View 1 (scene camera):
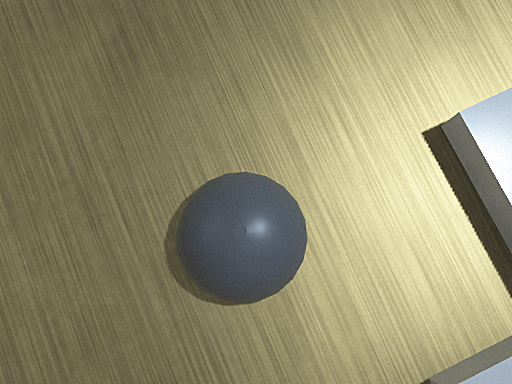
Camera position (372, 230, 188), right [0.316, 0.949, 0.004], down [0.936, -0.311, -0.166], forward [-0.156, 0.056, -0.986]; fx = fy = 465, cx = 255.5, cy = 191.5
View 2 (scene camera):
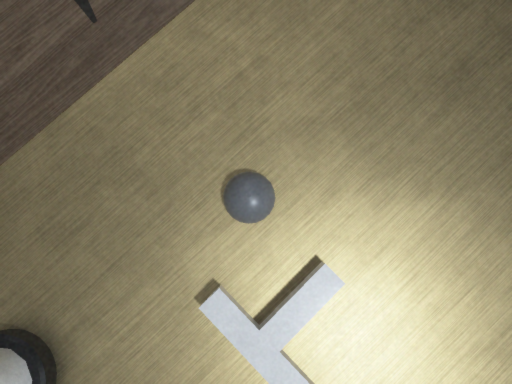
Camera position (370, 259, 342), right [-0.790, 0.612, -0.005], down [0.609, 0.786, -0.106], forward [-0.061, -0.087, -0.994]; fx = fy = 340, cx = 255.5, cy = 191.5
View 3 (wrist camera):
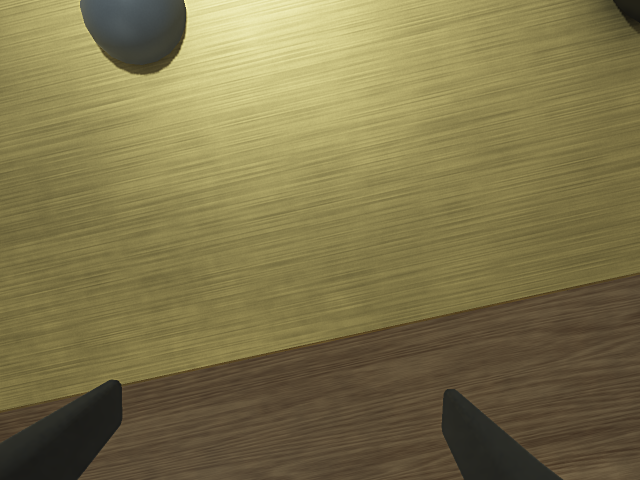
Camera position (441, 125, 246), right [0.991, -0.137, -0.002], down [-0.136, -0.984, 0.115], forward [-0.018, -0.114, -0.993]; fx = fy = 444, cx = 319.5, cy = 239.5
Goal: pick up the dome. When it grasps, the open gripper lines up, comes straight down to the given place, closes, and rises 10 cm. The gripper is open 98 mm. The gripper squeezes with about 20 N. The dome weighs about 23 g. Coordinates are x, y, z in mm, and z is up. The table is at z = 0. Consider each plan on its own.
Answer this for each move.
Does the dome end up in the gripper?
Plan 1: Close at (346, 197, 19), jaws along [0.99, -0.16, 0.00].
No
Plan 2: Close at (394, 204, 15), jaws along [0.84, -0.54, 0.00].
No
